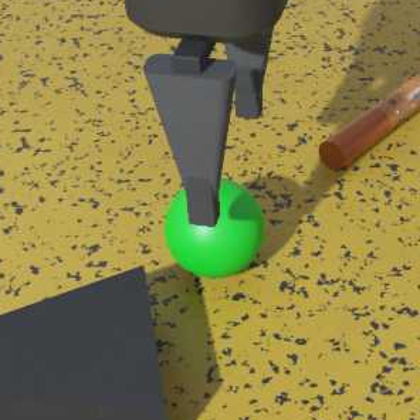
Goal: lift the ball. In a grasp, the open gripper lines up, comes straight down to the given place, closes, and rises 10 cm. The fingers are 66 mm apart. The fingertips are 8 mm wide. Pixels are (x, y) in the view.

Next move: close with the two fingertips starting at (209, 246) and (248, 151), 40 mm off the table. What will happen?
It slips out of the fingers as they lift.
